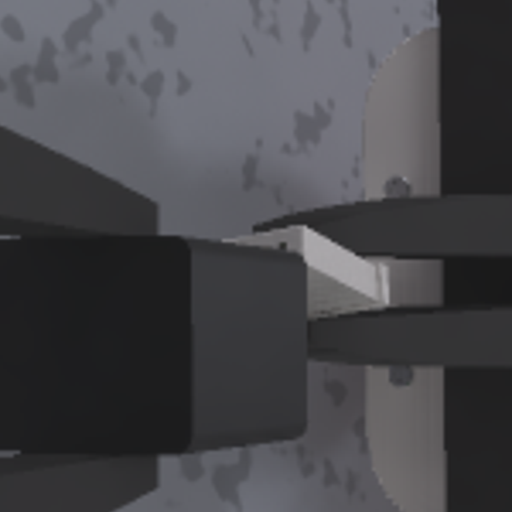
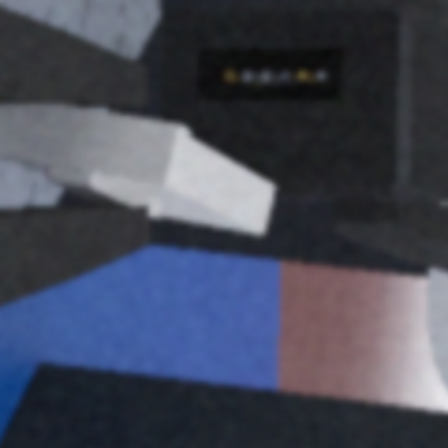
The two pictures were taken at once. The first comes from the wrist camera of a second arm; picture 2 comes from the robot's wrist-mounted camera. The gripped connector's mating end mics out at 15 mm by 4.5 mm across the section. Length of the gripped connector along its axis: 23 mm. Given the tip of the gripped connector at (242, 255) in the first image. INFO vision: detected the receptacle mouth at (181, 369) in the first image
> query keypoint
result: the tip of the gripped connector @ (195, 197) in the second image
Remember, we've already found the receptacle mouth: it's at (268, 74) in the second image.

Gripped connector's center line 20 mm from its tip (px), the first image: (317, 291)
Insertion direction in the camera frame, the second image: [0.26, -0.01, 0.97]
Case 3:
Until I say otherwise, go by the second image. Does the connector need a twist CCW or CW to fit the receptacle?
It needs a 9° twist CCW.
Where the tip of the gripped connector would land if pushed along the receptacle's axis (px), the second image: (265, 201)
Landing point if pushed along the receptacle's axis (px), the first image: (178, 247)
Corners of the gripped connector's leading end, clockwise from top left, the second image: (128, 160), (275, 187), (264, 234), (116, 207)
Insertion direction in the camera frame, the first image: [-0.28, 0.02, -0.96]
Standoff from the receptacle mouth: 15.5 mm
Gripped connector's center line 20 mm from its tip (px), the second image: (96, 147)
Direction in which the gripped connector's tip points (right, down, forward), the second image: [0.21, 0.17, 0.96]
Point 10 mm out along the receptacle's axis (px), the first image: (223, 367)
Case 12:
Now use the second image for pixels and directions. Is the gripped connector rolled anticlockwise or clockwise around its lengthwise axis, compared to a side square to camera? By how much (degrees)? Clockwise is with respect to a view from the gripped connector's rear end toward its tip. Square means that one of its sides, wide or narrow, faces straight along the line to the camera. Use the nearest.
Anticlockwise, 15°
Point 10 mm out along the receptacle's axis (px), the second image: (225, 65)
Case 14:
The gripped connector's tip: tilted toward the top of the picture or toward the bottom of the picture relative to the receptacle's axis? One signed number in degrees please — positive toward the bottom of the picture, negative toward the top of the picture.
10
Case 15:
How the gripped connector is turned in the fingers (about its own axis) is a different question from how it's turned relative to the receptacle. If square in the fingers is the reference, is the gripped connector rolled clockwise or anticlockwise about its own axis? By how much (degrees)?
Clockwise, 9°
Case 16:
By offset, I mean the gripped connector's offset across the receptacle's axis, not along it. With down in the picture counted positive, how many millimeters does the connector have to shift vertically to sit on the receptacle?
-12.6 mm
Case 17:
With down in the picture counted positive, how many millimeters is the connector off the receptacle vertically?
12.6 mm
